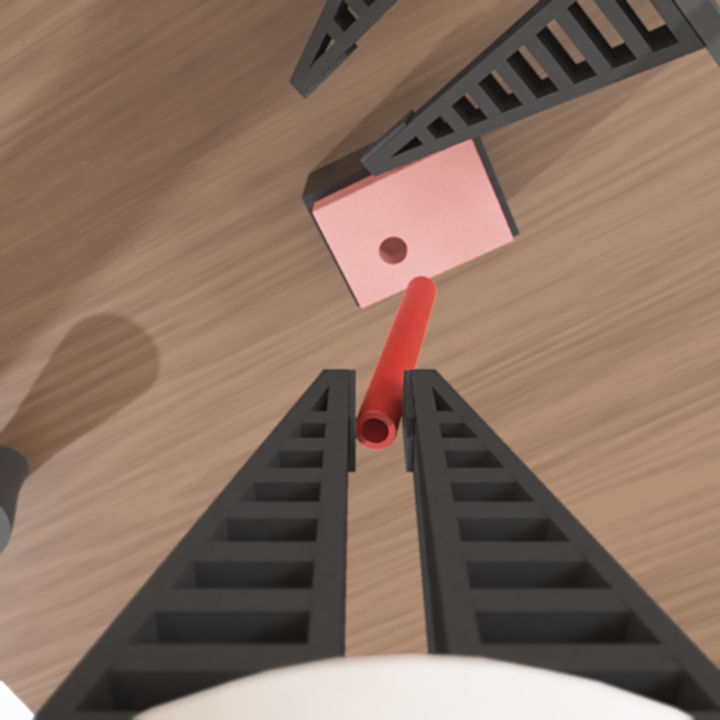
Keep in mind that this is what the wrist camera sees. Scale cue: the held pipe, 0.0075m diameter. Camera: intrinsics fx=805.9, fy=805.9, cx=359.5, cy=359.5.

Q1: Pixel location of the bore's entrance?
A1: (393, 250)
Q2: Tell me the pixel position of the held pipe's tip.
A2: (421, 290)
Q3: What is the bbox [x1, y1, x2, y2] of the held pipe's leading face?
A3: [406, 275, 436, 304]
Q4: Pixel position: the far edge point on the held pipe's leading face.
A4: (423, 304)
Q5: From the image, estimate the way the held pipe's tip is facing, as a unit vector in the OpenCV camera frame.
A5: [0.17, -0.40, 0.90]
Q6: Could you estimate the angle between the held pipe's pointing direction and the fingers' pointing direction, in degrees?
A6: 11
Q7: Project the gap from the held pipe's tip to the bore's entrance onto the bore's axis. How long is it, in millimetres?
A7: 38.7 mm
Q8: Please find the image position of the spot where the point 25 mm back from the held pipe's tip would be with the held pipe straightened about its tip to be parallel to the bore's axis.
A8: (429, 328)
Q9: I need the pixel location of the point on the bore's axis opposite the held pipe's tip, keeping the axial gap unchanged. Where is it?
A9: (398, 295)
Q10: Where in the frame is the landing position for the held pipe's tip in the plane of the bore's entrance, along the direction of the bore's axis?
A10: (412, 245)
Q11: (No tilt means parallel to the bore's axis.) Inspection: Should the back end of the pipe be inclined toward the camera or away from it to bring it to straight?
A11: The back end should be inclined 3° away from the camera.
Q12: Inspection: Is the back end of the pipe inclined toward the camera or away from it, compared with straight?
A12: The back end is inclined 3° toward the camera.
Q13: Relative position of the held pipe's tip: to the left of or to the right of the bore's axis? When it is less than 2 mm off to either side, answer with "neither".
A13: right
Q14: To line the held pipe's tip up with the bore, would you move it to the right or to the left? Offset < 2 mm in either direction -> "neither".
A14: left
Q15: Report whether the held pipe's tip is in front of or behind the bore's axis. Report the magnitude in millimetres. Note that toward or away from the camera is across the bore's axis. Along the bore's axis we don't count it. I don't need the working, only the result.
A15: 0.5 mm in front
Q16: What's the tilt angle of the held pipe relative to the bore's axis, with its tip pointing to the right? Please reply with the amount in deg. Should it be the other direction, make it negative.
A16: 10
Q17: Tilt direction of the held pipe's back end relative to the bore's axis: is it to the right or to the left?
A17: left
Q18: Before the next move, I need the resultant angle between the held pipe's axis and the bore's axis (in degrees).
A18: 10
